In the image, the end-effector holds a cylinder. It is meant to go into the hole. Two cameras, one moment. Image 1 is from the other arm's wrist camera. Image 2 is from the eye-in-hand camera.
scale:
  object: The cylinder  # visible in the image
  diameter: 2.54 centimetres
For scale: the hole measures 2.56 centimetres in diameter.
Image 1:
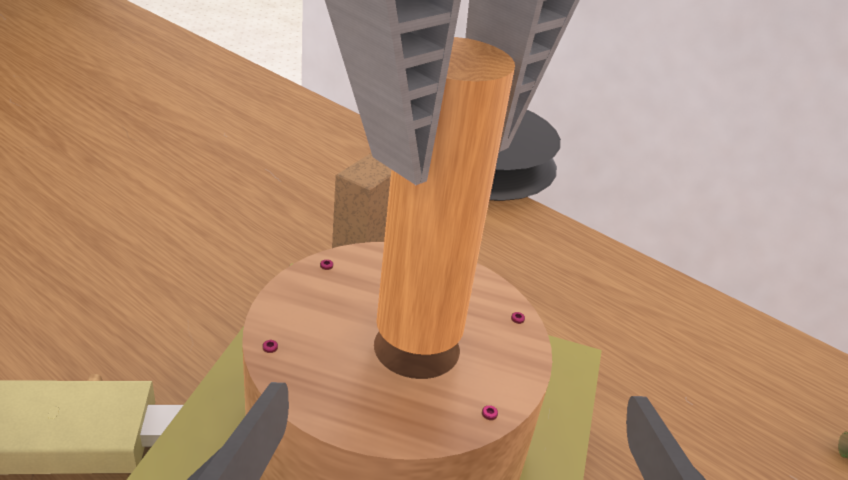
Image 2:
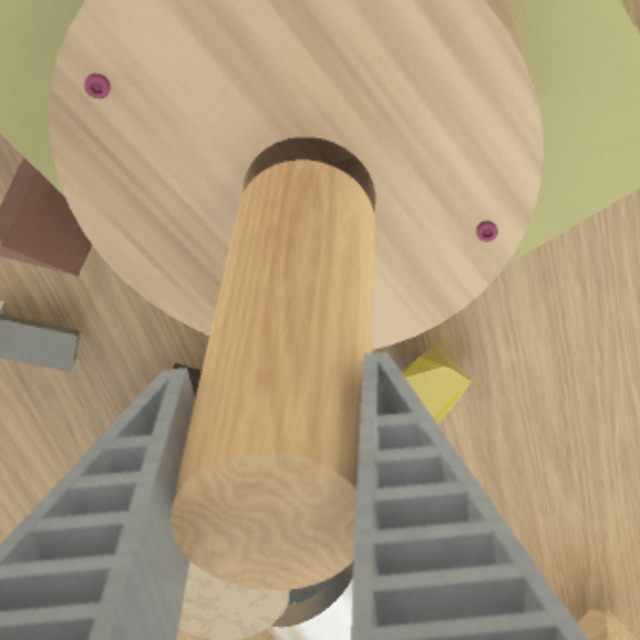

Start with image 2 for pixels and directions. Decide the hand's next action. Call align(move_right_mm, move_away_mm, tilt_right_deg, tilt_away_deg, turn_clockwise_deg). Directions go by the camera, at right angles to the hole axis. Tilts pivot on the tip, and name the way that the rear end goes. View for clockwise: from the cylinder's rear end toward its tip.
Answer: align(0.0, 0.0, 0, 0, 0)
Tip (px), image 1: [420, 323]
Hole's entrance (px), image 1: [417, 347]
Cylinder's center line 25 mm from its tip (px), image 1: [430, 253]
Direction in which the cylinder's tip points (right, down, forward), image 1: [-0.11, 0.81, 0.58]
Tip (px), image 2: [307, 221]
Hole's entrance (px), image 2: [309, 197]
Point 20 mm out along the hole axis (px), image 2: [303, 249]
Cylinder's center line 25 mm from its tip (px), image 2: [298, 293]
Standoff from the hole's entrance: 9.6 mm
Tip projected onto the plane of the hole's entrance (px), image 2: [309, 197]
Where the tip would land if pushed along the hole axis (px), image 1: [417, 347]
